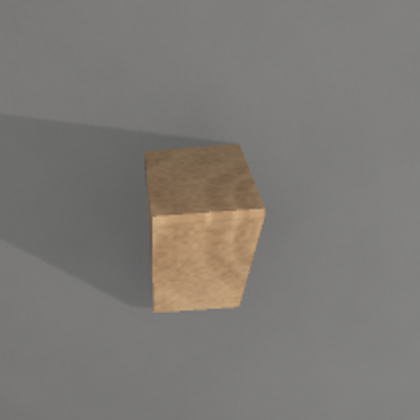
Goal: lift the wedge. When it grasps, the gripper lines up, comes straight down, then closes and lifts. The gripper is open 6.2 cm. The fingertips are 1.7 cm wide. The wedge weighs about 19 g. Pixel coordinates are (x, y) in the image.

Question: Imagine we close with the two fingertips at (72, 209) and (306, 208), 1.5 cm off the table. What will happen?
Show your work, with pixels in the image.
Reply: Way in: clear.
The fingers overlap it by 2.8 cm from their tips.
Width at the pads: 2.6 cm
Once gripped, the pads press on it head-on.
Weight: about 19 g
Center of mass: (197, 229), 0.7 cm horizontally from the middle of where it's gripped
The pads can hold that.
Answer: It's held firmly, and lifts cleanly.
